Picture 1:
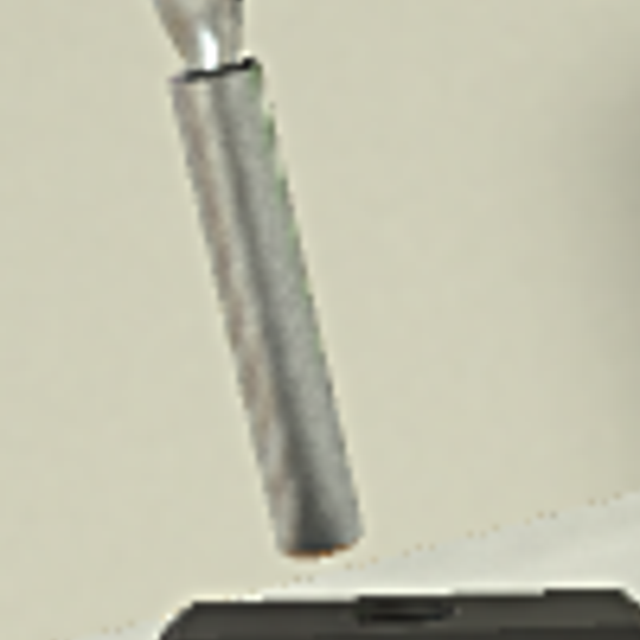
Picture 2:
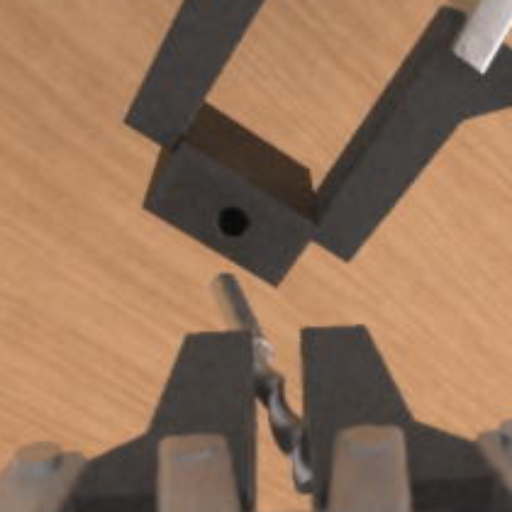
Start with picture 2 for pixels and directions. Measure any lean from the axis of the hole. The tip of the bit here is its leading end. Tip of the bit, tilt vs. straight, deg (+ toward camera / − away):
-2°
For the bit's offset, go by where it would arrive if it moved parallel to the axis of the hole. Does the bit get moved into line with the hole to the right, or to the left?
right
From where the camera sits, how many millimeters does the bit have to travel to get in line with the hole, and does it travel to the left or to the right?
0.8 mm, to the right
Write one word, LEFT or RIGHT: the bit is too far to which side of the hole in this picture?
LEFT
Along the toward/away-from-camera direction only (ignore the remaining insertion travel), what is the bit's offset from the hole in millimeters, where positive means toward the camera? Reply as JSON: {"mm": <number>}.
{"mm": -10.7}
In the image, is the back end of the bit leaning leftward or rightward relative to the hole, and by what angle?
Rightward, 12°
